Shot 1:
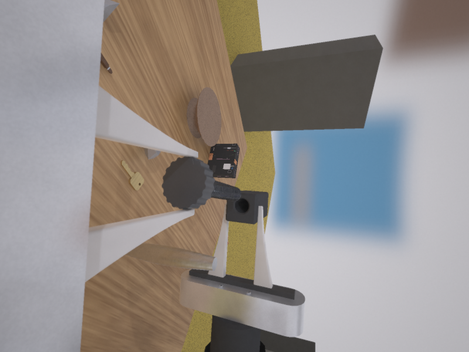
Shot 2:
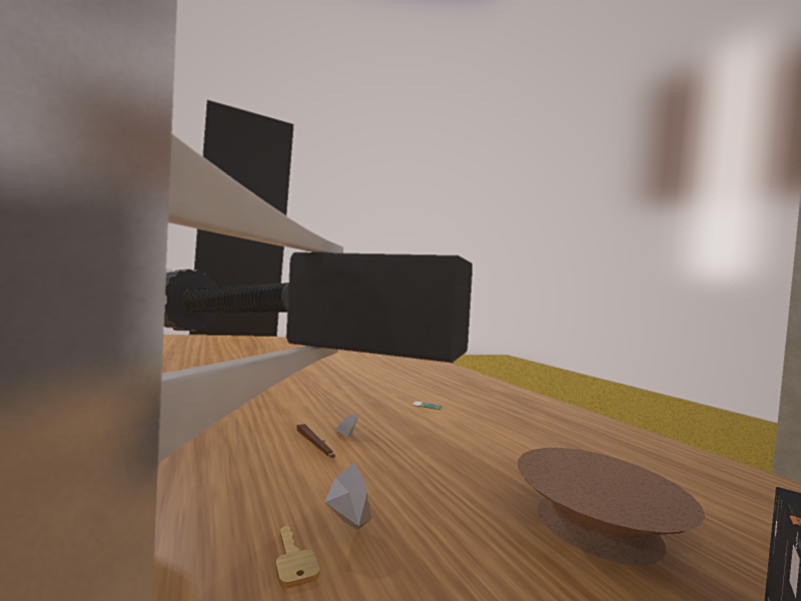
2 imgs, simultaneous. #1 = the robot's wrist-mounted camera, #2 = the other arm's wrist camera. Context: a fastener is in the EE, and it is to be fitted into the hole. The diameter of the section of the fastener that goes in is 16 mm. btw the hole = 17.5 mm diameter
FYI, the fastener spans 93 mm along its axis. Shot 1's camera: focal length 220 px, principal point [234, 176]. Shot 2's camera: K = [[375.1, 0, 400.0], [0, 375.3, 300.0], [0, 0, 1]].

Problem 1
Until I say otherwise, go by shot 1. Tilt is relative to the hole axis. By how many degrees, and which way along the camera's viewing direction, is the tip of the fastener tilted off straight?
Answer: 2° toward the camera
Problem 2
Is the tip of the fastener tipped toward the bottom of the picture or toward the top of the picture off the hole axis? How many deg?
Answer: down, 8°
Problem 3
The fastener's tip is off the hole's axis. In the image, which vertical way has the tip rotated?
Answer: Down
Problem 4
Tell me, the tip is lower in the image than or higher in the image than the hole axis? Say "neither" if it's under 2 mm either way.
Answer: higher
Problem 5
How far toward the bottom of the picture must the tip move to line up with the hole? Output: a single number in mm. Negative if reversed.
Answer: 15
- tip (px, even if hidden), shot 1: [234, 194]
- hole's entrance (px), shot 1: [241, 205]
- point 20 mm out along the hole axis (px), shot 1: [235, 207]
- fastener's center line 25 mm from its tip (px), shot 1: [224, 191]
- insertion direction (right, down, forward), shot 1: [0.34, 0.03, 0.94]
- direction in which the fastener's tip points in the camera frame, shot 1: [0.40, 0.17, 0.90]
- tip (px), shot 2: [293, 297]
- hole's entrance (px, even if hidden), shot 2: [312, 295]
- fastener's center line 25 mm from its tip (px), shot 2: [259, 298]
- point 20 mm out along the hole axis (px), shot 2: [276, 293]
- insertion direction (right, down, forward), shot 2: [0.94, 0.06, -0.34]
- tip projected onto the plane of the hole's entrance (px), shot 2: [328, 299]
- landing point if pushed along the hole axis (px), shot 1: [240, 193]
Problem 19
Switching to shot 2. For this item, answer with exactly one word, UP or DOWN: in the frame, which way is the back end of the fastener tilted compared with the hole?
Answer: DOWN
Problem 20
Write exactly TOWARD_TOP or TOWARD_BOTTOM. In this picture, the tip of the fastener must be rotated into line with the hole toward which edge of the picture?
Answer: TOWARD_BOTTOM
